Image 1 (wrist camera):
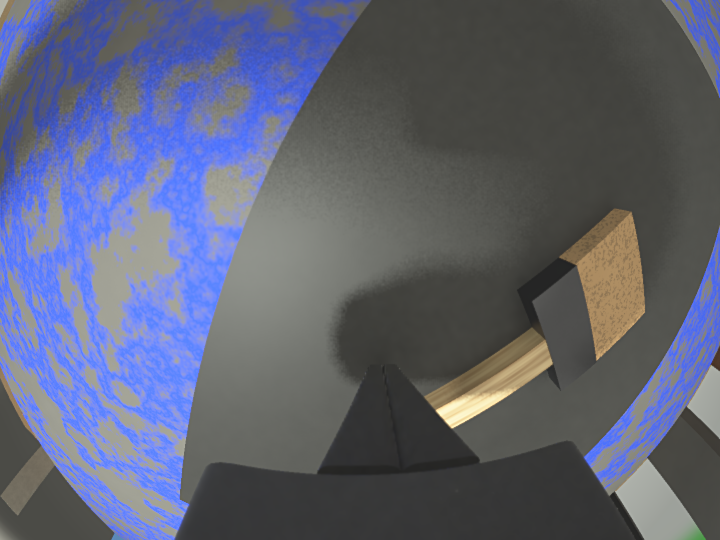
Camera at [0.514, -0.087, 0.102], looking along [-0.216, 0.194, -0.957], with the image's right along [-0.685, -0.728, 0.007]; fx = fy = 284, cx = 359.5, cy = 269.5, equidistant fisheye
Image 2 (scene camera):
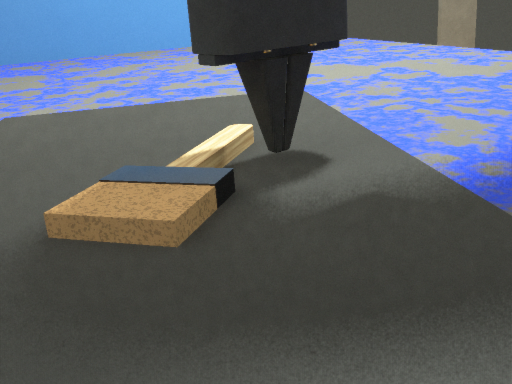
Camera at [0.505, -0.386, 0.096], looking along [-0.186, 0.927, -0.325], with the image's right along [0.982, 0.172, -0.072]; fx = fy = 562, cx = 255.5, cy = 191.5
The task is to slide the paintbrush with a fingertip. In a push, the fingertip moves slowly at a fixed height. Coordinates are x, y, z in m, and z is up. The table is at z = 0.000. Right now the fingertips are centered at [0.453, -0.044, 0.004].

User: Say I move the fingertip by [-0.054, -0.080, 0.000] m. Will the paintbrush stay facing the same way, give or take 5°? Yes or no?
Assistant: Yes

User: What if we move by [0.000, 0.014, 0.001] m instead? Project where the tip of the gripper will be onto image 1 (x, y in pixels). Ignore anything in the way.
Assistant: [358, 388]
